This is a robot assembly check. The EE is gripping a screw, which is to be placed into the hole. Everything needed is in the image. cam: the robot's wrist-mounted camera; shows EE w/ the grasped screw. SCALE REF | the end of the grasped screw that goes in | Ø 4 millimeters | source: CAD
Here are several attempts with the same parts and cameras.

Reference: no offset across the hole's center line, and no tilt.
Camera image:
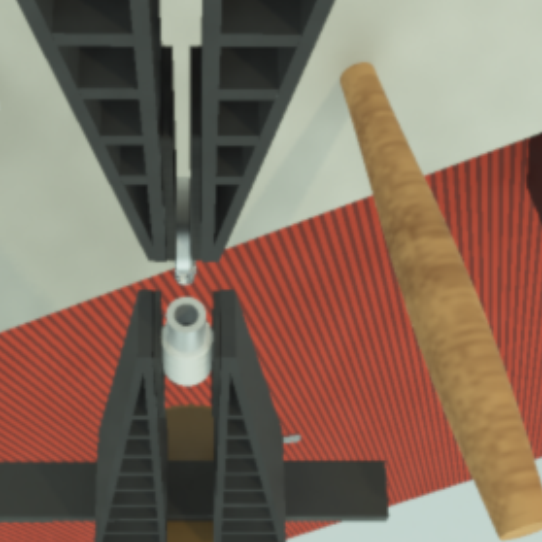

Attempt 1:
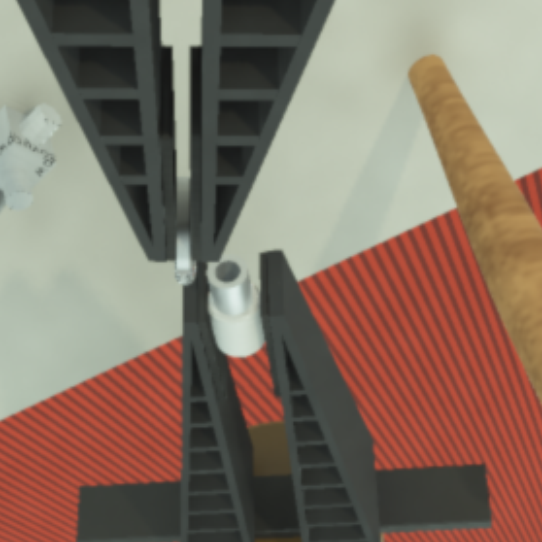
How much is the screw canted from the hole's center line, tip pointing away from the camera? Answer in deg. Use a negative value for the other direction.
7

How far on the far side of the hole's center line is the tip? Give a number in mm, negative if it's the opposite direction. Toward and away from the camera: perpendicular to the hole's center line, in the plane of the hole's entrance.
-3
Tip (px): (185, 275)
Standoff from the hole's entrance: 6 mm

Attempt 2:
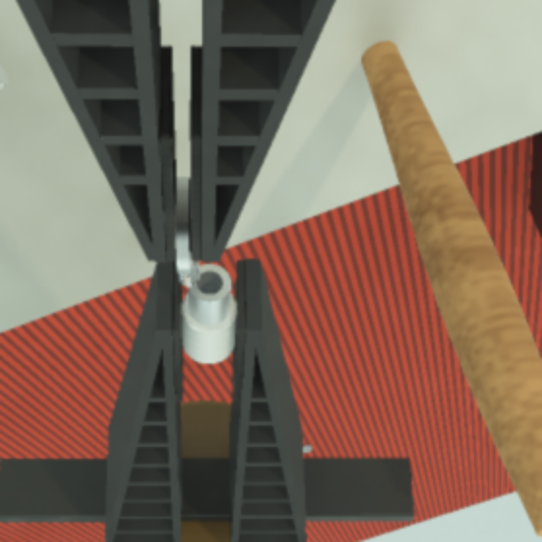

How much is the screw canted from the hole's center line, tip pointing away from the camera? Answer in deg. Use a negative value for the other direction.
0

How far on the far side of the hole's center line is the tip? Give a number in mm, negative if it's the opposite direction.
1
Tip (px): (189, 277)
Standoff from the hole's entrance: 0 mm

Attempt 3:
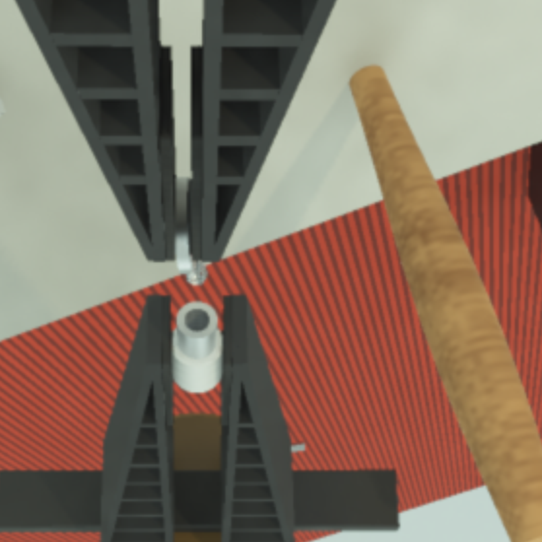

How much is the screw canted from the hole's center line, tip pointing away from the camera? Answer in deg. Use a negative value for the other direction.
0

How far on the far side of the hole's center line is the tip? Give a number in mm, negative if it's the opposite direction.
3
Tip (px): (196, 276)
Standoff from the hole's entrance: 11 mm

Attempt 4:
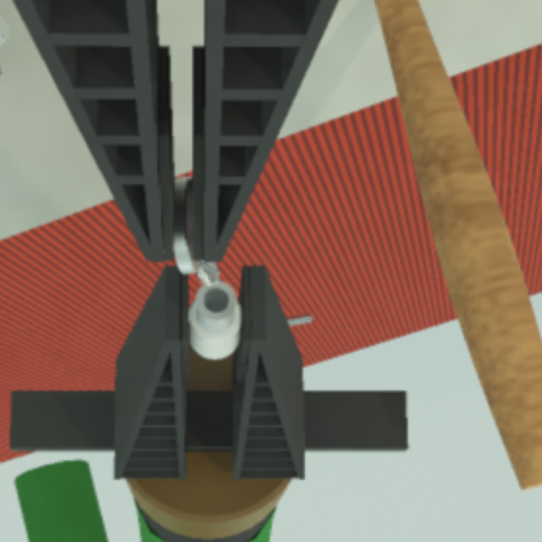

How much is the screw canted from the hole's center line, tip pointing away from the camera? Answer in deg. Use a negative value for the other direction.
-10

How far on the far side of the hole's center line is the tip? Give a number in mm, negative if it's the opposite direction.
2
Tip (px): (210, 276)
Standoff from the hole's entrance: 9 mm
